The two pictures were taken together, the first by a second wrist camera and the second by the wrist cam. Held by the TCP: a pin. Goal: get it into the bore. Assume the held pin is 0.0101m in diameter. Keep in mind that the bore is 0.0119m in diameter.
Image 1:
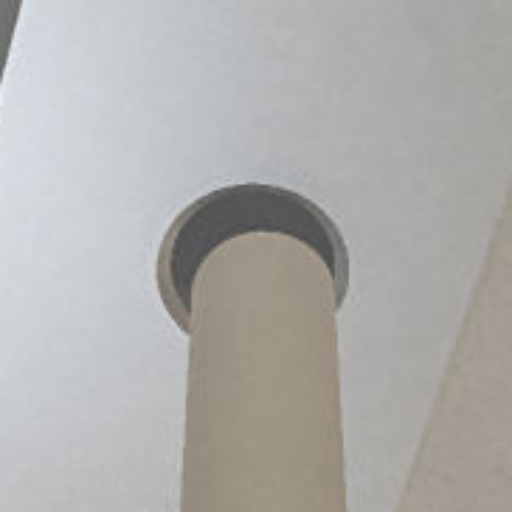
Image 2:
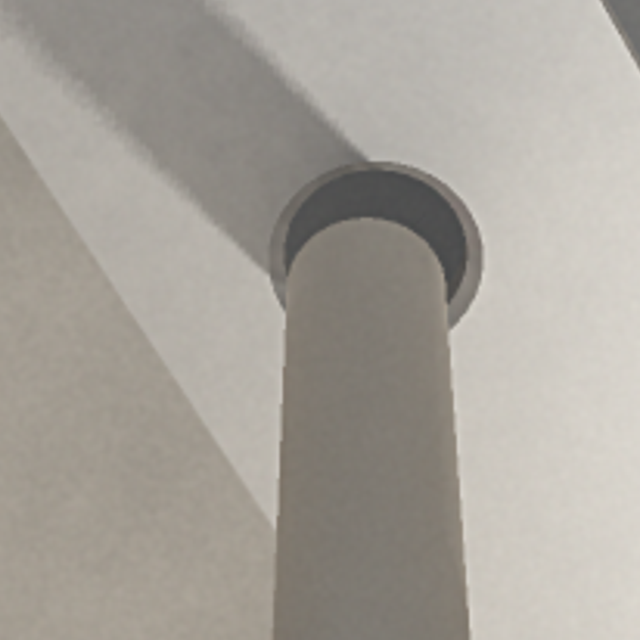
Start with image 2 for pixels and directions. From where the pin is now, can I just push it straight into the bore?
Yes. It's lined up and straight, so push it straight in.
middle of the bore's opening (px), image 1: (252, 271)
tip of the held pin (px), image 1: (263, 296)
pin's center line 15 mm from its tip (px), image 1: (263, 394)
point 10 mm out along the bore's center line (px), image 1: (252, 334)
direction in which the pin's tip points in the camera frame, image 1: [0.01, -0.42, 0.91]
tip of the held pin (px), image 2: (366, 290)
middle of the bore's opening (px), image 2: (375, 260)
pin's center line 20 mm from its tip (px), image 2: (368, 437)
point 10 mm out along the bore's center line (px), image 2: (376, 327)
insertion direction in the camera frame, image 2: [0.02, -0.42, 0.91]
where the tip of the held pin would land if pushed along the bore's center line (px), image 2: (366, 266)
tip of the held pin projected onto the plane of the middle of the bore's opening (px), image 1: (263, 273)
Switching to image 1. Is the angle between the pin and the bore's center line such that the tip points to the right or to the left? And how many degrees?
0°
